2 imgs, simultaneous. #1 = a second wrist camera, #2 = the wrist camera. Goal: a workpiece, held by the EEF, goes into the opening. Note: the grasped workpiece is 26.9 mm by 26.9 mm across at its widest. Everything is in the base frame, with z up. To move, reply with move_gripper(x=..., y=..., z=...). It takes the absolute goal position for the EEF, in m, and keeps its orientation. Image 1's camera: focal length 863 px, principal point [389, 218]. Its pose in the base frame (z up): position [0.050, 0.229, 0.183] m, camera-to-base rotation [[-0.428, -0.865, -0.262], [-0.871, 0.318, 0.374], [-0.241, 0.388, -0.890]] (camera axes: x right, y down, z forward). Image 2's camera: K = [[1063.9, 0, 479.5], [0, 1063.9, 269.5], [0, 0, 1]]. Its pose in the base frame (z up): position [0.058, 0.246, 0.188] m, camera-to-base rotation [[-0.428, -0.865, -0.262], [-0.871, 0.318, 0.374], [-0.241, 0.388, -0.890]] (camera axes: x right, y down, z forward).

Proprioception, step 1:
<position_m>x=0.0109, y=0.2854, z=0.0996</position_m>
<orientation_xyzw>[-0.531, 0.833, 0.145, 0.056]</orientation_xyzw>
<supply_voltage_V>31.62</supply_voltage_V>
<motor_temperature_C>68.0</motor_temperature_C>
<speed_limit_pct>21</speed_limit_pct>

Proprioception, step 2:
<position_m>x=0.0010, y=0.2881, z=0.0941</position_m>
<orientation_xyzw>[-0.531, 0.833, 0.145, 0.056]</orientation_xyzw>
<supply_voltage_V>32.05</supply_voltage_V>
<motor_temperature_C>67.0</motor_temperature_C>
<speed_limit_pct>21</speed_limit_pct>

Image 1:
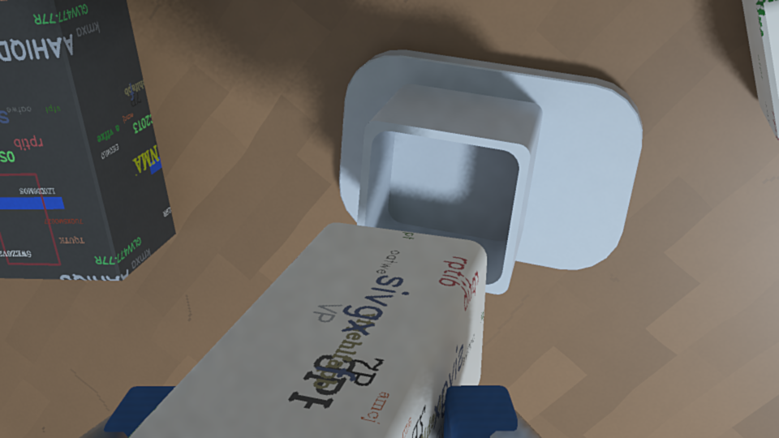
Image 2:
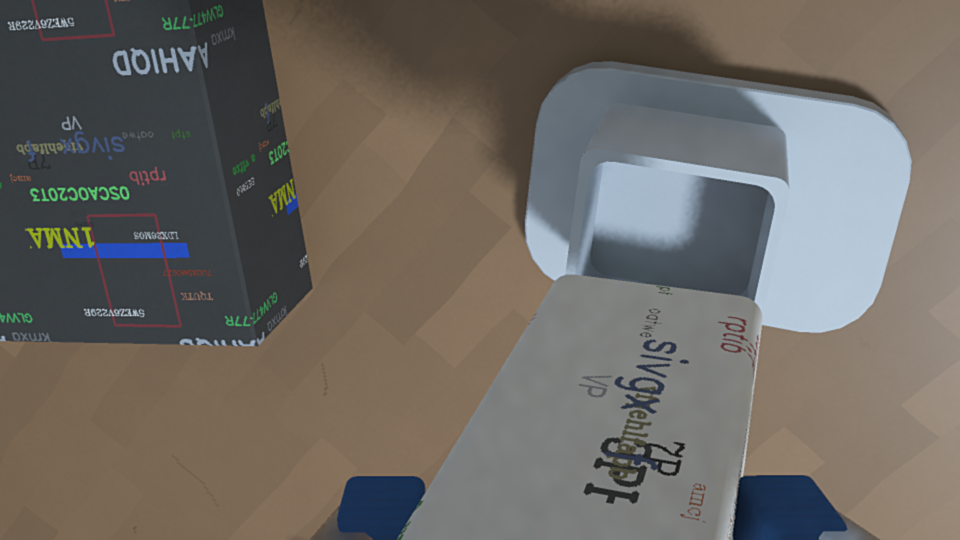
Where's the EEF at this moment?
x=0.0010, y=0.2881, z=0.0941
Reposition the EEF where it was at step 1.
move_gripper(x=0.0109, y=0.2854, z=0.0996)
